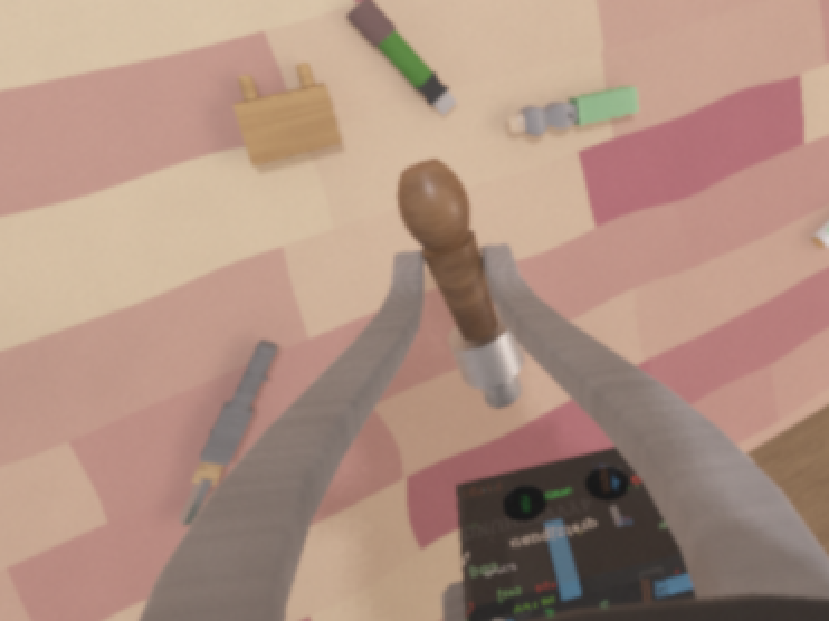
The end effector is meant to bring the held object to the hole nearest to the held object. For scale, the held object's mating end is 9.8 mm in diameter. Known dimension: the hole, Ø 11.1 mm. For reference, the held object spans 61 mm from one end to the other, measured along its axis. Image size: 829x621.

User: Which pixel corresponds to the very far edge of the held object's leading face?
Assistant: (501, 382)
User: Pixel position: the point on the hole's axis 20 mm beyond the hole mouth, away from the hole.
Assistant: (513, 435)
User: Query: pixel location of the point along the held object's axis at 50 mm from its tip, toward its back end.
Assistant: (436, 210)
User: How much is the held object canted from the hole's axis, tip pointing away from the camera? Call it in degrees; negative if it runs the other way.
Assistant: 0
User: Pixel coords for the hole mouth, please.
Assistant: (524, 502)
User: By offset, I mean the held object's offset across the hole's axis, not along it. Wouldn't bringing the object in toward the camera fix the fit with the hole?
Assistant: Yes
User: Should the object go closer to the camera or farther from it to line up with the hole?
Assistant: Closer
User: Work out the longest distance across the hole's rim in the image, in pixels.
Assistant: 44 px
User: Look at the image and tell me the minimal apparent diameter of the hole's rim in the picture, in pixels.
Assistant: 35 px
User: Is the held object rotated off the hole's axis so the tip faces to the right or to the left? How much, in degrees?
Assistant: right, 9°
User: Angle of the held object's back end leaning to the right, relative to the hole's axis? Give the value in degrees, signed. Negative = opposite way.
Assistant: -9
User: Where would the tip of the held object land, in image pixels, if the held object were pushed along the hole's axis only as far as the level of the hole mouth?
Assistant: (521, 497)
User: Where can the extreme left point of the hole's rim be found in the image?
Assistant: (503, 507)
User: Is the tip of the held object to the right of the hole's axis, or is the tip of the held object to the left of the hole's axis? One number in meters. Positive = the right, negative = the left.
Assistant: -0.0005
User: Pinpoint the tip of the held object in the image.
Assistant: (503, 394)
